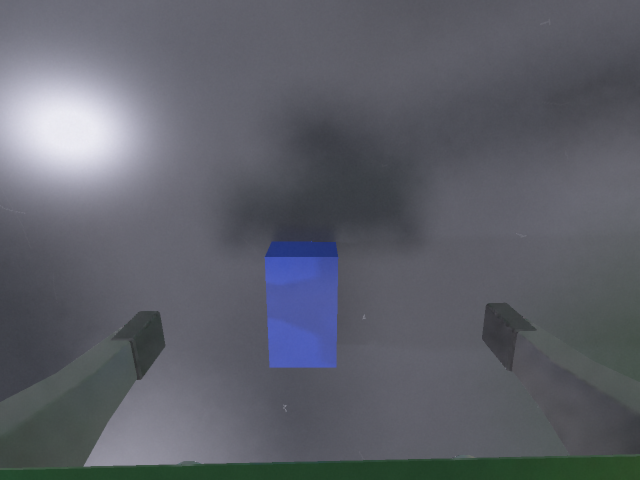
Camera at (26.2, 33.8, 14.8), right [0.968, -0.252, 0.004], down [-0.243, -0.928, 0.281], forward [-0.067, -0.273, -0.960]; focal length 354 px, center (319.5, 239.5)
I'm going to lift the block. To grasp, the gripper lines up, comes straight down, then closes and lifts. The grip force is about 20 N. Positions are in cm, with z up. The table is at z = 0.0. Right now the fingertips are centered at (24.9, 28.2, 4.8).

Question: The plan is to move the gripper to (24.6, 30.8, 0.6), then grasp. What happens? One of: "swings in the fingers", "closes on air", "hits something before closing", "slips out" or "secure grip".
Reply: closes on air

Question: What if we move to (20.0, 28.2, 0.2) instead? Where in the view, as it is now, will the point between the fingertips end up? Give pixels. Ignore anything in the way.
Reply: (215, 297)

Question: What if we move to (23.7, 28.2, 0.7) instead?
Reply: (295, 282)
